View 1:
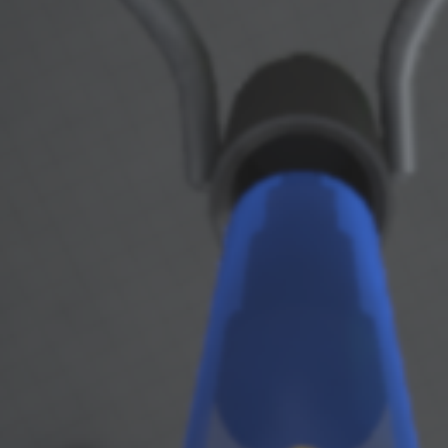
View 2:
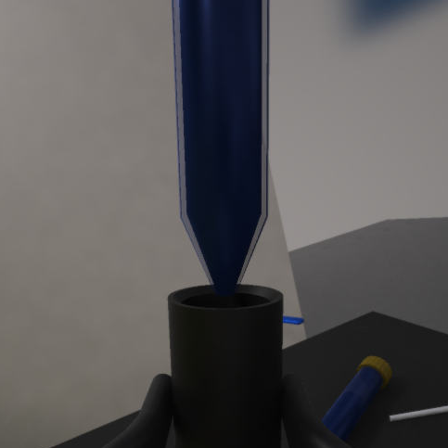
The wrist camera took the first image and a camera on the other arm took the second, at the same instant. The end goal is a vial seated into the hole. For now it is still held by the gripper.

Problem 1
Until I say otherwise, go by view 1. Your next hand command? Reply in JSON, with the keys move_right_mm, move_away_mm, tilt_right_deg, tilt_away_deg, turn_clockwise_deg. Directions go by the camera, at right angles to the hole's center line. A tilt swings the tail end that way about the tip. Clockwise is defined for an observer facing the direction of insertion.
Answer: {"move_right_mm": 0.0, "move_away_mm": 0.0, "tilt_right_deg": 0, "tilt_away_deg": 0, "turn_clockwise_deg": 0}

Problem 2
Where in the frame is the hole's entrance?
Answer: (301, 205)

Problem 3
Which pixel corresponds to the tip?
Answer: (301, 206)

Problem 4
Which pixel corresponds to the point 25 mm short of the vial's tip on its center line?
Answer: (301, 258)

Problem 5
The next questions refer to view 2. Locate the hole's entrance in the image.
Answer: (225, 294)

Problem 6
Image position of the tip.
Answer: (225, 293)

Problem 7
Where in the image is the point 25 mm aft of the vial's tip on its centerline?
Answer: (223, 194)

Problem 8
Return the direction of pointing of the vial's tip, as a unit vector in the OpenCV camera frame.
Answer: [0.02, 0.99, 0.17]

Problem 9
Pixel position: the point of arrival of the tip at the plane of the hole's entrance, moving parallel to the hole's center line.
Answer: (225, 294)

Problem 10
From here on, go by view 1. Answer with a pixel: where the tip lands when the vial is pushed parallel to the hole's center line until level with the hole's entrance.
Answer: (301, 205)

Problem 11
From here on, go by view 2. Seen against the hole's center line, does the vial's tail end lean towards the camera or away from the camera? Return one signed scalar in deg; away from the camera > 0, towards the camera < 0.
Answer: 0.0
